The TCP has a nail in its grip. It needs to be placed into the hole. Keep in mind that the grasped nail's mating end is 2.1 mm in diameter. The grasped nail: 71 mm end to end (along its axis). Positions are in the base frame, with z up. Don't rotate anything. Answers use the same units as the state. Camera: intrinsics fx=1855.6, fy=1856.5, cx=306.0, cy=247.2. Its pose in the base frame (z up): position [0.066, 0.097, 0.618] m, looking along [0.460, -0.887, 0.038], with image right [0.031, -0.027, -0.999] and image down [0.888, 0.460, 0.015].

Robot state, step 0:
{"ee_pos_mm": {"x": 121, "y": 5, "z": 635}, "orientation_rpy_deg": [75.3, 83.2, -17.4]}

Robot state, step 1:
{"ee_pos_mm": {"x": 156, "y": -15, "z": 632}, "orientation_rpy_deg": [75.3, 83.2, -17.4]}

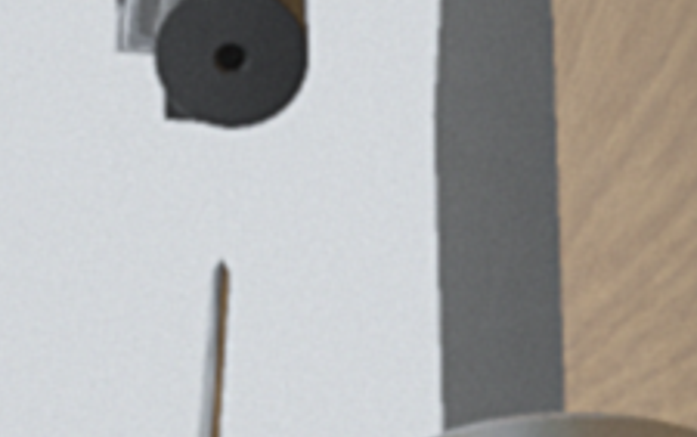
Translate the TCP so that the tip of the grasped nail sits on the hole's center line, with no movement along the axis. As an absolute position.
{"x": 147, "y": -15, "z": 631}

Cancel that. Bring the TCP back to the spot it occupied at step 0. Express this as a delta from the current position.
{"x": -35, "y": 20, "z": 3}

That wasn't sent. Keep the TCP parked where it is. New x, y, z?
{"x": 156, "y": -15, "z": 632}

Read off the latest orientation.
[75.3, 83.2, -17.4]
